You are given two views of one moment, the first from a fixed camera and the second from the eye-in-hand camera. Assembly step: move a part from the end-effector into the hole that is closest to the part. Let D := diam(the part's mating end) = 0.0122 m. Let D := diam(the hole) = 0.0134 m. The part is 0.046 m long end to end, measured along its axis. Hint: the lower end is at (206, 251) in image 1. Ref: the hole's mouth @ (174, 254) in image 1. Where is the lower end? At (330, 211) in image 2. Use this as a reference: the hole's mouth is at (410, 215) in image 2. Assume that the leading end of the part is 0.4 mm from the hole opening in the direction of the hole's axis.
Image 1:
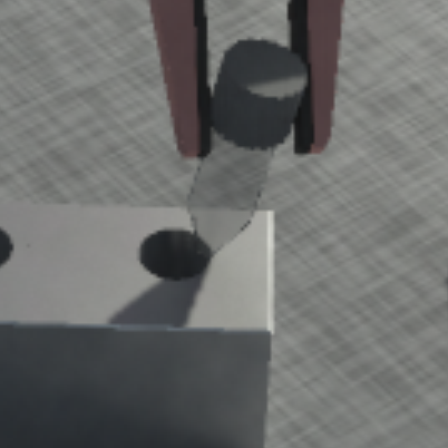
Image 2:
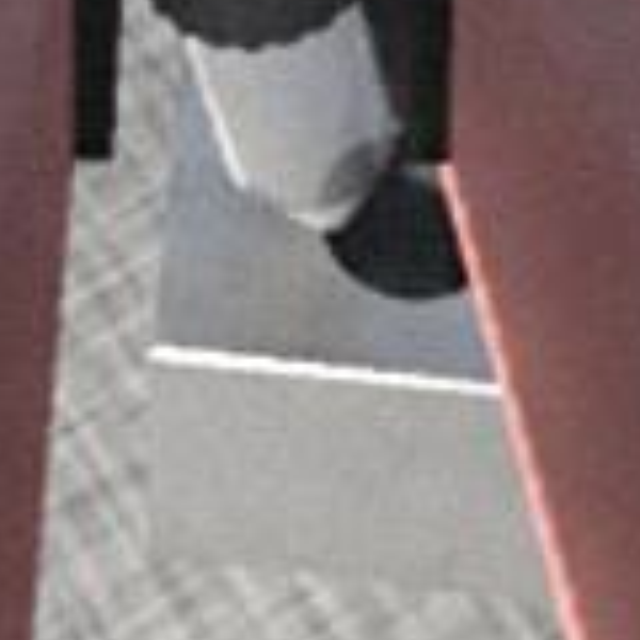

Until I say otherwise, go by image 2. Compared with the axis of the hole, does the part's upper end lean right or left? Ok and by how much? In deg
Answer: 11.0 degrees left
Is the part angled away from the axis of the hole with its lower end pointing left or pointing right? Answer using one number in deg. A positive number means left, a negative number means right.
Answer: -11.0
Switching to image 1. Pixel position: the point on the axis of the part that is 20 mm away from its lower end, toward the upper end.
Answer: (231, 173)
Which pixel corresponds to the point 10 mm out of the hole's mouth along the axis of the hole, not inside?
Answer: (176, 214)
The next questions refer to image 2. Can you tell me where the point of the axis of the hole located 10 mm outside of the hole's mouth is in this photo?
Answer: (422, 144)
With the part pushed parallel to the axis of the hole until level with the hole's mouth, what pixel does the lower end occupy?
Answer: (329, 214)
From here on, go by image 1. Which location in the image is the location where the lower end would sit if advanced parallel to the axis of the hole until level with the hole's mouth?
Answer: (206, 252)
